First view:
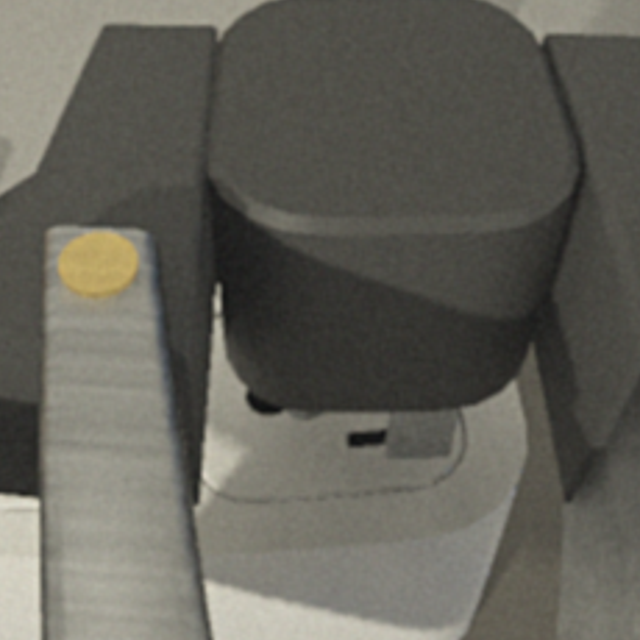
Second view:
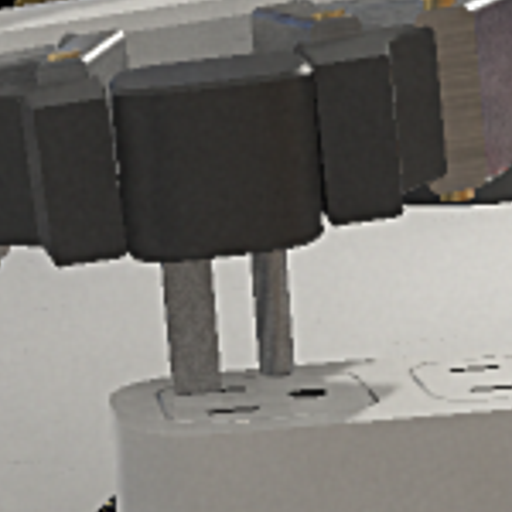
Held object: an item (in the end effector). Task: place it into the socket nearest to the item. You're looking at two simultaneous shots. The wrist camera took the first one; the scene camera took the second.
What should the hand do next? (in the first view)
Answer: Tilt the item's back end 2 deg left, pivoting on its tip. Turn it 4 deg counterclockwise, as seen from its back end. Move the item 4 mm left and 3 mm away from the camera. Then slide it straight in.
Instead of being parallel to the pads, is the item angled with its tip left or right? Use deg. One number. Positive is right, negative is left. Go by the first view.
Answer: 2
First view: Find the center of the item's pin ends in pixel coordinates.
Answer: (362,403)
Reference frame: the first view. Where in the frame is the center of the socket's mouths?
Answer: (324,391)
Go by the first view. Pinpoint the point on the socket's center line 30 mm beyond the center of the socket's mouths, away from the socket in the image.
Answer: (318,193)
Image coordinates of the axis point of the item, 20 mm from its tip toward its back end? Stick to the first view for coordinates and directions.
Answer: (373,278)
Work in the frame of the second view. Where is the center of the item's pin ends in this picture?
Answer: (234,379)
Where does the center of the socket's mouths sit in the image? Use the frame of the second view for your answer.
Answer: (264,397)
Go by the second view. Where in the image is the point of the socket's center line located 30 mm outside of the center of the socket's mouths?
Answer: (255,171)
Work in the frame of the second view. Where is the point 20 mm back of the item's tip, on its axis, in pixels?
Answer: (221,231)
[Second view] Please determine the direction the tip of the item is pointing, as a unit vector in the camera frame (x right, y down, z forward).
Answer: [0.12, 0.93, 0.35]
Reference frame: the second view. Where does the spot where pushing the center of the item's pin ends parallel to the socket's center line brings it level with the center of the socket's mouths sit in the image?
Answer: (234,394)
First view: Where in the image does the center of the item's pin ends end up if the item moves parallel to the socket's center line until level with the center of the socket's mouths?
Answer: (362,413)
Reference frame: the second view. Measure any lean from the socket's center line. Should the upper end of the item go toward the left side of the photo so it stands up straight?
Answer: No
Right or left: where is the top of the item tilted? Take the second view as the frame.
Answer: left
